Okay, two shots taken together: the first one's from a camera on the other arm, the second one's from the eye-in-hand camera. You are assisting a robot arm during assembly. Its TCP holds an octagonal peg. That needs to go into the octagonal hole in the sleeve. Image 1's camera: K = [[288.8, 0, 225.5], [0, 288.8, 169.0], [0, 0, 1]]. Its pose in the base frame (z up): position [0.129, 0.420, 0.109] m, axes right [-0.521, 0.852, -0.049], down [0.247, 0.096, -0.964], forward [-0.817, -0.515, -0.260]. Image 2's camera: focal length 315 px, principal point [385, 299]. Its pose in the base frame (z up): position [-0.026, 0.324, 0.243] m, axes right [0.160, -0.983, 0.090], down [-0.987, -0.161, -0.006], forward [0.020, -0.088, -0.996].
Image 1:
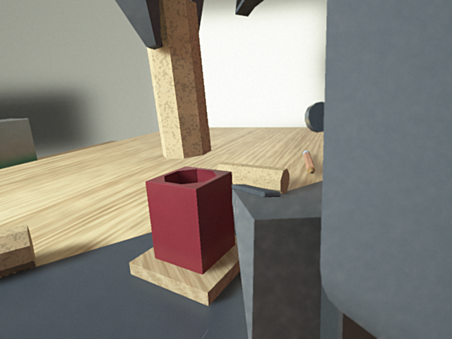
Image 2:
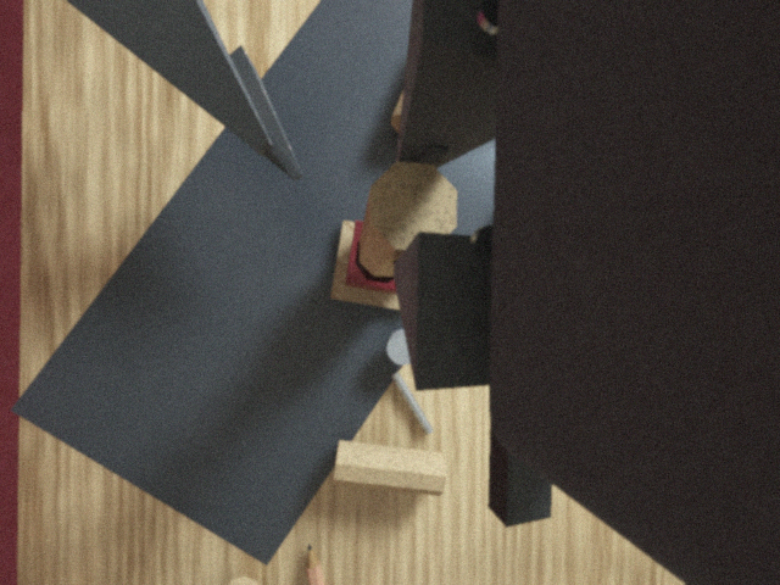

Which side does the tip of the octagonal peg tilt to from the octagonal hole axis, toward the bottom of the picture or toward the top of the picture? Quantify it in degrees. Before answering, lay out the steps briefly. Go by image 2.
Tip at [383, 251]
50 mm back along its center line: [399, 228]
If it were straight, that would be at [394, 231]
The difference has a component of 2.8 px toward the top of the picture
At about 2.65 px/mm, that's 2.8 / 2.65 = 1.1 mm
Its top leans asin(1.1 / 50) = 1° that way, so its tip points toward the bottom of the picture
Final answer: Down, 1°
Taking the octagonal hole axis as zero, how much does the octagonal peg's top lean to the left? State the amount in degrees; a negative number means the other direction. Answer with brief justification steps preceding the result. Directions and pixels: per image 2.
Tip at [383, 251]
50 mm back along its center line: [399, 228]
If it were straight, that would be at [394, 231]
The difference has a component of 4.6 px to the right
At about 2.63 px/mm, that's 4.6 / 2.63 = 1.7 mm
Its top leans asin(1.7 / 50) = 2° that way, so its tip points to the left
Final answer: -2
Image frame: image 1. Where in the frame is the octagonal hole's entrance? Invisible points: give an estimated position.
[189, 175]
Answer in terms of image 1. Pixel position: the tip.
[187, 153]
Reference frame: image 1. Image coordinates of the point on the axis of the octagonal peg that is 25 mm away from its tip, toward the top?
[181, 108]
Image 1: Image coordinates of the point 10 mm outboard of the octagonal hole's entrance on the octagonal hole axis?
[188, 159]
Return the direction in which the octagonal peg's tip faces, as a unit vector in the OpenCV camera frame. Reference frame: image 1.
[0.09, 0.96, 0.27]
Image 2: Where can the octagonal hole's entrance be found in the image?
[381, 256]
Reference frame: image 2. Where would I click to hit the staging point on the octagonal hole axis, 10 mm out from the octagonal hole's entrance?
[382, 253]
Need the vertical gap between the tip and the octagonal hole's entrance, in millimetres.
13.9 mm
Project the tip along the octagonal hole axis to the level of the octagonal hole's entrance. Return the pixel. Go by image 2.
[381, 255]
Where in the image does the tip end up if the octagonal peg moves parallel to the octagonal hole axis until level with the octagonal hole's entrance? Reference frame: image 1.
[189, 176]
